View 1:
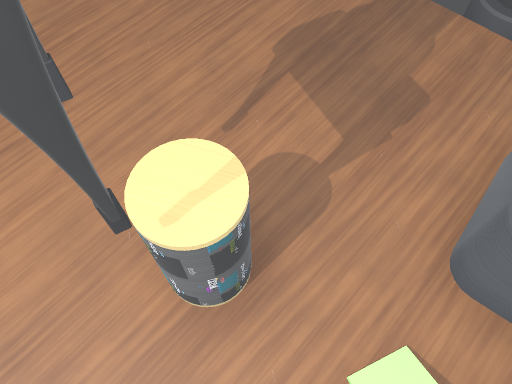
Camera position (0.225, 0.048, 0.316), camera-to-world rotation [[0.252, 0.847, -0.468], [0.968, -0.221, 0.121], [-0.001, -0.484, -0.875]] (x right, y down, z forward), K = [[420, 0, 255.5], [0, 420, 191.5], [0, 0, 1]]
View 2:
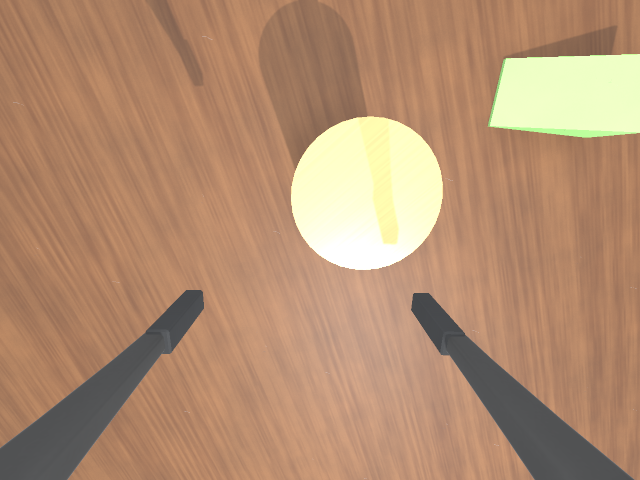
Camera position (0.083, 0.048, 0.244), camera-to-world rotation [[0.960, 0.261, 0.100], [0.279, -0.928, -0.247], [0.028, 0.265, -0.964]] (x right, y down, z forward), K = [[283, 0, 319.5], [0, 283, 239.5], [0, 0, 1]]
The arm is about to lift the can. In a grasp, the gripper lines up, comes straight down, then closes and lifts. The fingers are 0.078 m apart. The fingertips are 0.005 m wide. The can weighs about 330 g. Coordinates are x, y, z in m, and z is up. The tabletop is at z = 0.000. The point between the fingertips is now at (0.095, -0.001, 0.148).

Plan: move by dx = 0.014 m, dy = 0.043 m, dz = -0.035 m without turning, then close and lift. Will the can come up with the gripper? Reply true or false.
true
